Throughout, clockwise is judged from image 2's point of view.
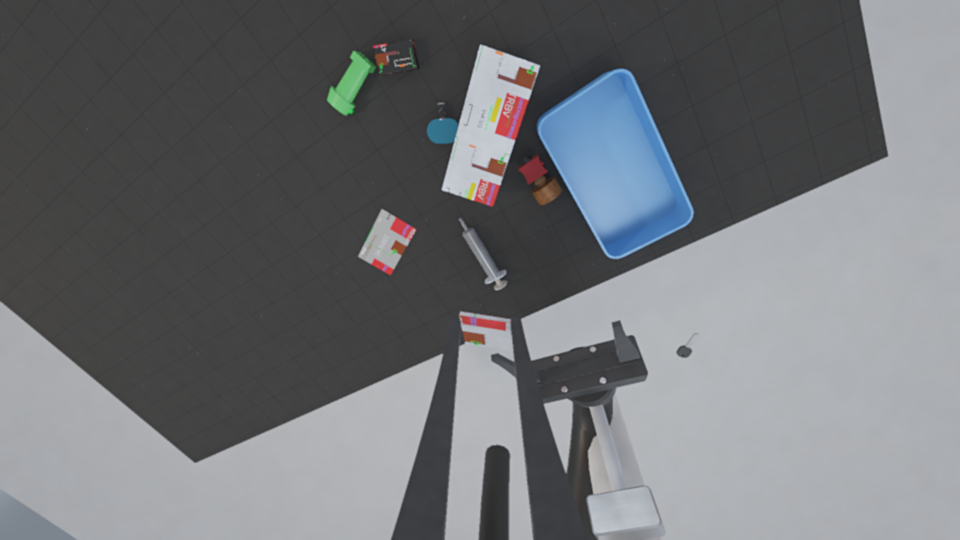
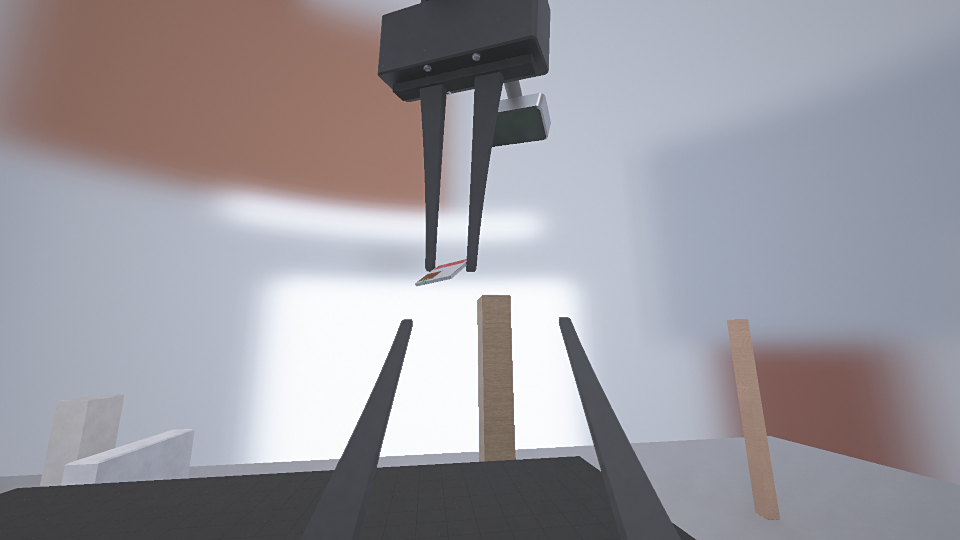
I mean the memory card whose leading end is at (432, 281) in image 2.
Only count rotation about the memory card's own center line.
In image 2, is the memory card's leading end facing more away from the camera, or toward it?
Toward
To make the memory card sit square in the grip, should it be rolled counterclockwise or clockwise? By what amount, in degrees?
12° clockwise
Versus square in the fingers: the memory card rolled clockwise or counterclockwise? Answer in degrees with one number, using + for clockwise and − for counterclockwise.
-12
